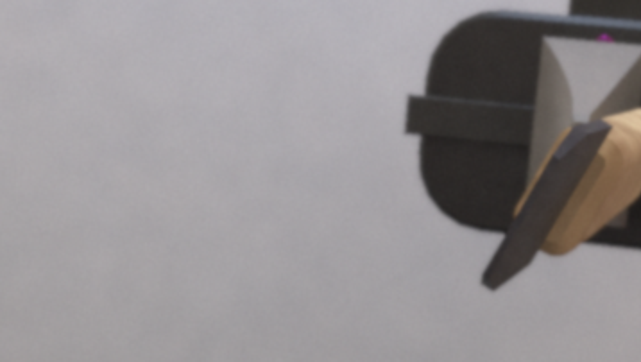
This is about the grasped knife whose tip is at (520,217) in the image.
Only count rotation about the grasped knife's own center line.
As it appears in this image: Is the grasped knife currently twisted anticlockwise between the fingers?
no
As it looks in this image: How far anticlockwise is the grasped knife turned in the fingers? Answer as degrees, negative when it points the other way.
-24.6
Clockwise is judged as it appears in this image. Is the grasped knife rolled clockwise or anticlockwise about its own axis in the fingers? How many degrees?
clockwise, 24.6 deg
